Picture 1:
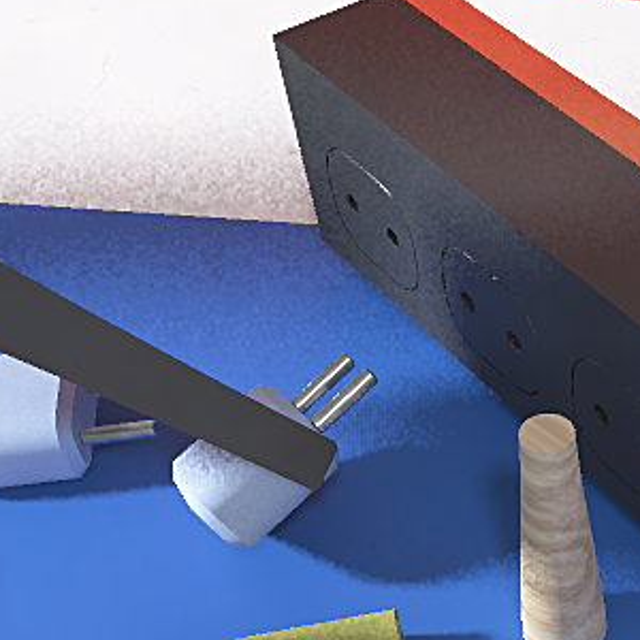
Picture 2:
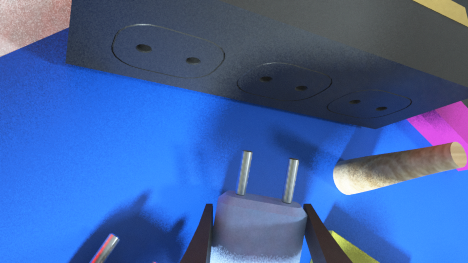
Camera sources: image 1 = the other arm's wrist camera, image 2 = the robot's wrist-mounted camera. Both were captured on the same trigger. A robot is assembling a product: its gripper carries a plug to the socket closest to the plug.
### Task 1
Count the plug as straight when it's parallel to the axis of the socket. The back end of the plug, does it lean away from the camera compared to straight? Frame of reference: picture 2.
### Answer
Yes
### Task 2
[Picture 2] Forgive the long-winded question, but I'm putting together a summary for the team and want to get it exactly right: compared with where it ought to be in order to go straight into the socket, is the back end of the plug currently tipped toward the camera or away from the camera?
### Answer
Away
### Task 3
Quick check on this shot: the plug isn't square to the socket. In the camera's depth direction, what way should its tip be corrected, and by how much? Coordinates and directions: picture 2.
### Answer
Away from the camera, 16.8°
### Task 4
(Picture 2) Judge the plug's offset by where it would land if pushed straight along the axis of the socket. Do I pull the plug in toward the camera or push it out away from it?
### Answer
Push it out away from the camera, 4.1 mm.
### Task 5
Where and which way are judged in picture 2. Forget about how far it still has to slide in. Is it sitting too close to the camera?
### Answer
Yes
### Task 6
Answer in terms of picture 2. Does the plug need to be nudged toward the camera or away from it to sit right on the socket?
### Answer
Away from it
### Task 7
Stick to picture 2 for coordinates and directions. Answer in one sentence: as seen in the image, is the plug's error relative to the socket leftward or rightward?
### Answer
Its error is leftward.
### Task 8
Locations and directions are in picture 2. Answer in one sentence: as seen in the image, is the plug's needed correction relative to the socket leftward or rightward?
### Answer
Its needed correction is rightward.
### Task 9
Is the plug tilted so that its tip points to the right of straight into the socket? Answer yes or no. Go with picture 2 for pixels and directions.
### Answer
yes
